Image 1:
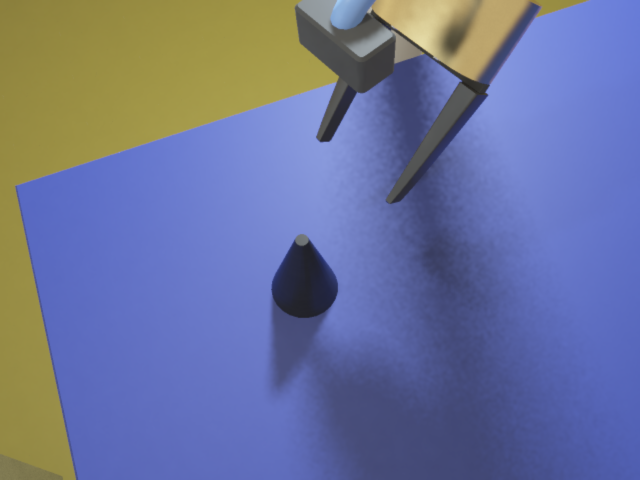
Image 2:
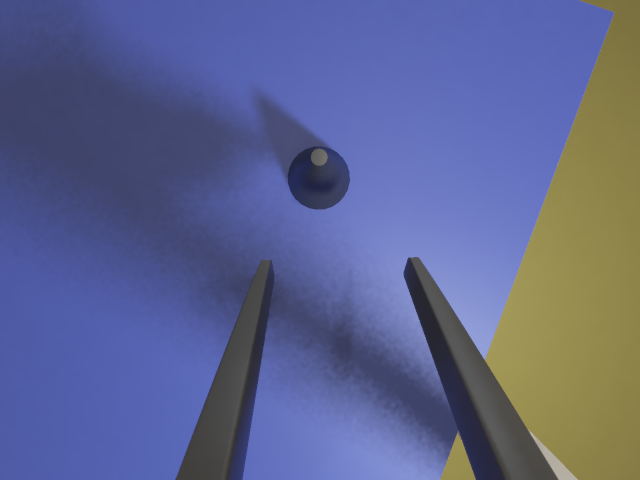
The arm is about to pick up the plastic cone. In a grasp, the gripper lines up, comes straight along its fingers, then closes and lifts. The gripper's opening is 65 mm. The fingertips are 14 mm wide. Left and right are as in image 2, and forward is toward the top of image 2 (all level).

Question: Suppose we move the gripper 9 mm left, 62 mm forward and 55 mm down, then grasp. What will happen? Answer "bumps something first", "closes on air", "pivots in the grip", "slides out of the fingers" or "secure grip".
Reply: secure grip

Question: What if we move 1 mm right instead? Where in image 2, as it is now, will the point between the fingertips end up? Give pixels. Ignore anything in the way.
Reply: (340, 266)

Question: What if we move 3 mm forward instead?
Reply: (339, 260)
